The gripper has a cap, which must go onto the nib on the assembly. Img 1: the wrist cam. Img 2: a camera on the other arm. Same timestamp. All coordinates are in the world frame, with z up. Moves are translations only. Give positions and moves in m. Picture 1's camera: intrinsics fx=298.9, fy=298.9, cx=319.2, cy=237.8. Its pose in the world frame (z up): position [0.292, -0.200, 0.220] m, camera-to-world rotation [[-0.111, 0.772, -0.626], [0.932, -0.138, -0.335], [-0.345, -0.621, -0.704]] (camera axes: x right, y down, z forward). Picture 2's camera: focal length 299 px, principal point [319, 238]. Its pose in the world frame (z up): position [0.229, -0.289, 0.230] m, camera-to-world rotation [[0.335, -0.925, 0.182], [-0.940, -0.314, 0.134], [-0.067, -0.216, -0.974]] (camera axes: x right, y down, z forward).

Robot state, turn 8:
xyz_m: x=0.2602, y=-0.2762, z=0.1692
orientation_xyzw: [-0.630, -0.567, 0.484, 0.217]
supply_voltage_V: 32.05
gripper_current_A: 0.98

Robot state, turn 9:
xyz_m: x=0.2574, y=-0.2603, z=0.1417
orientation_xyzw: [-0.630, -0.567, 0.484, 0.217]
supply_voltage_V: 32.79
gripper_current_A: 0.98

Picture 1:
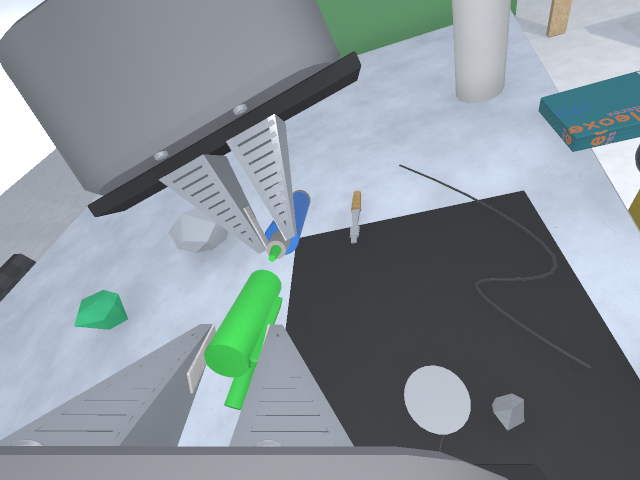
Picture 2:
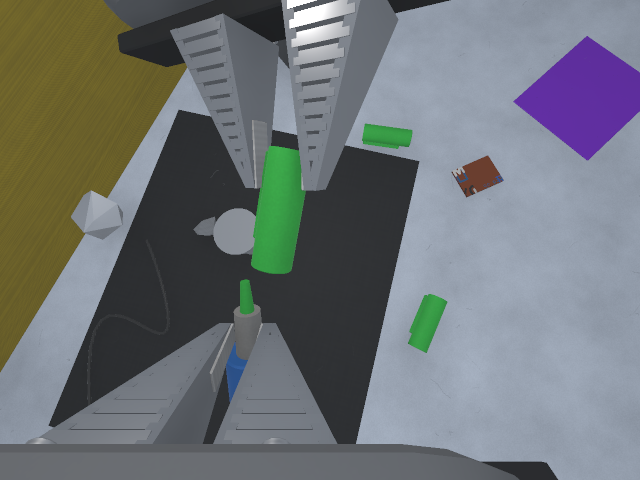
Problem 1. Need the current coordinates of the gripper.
x=0.2574, y=-0.2603, z=0.1417
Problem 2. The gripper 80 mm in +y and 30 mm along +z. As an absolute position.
x=0.2574, y=-0.1803, z=0.1717
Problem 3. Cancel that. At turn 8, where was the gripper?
x=0.2602, y=-0.2762, z=0.1692
